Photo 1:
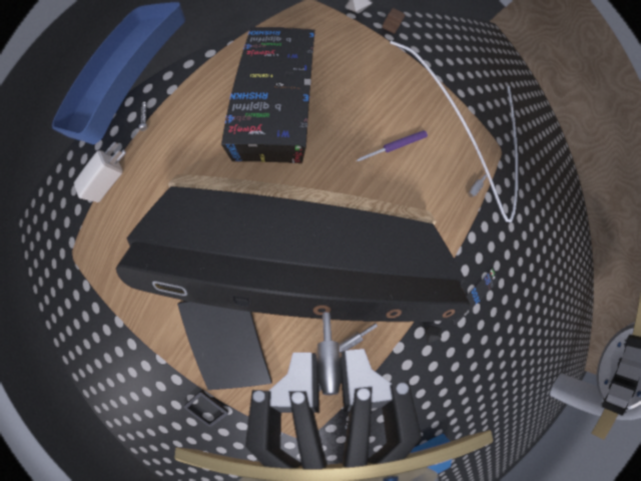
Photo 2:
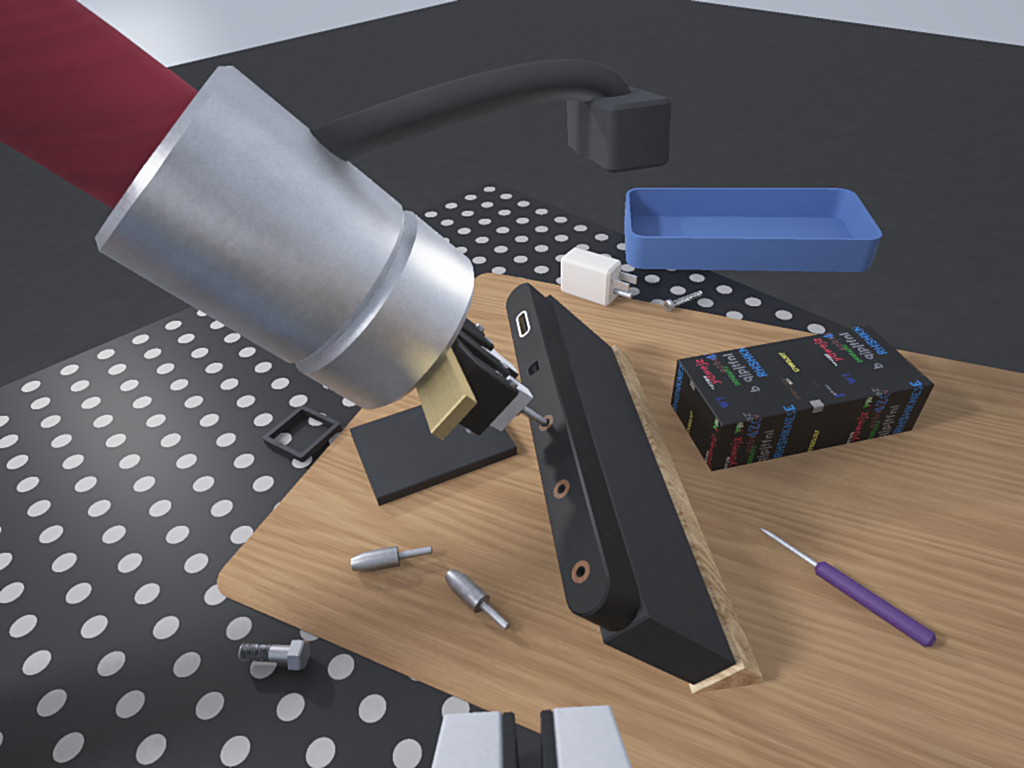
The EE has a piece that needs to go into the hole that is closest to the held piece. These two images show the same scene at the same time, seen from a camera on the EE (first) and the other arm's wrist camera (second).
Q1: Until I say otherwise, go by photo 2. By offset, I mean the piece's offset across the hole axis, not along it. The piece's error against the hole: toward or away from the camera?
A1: Toward
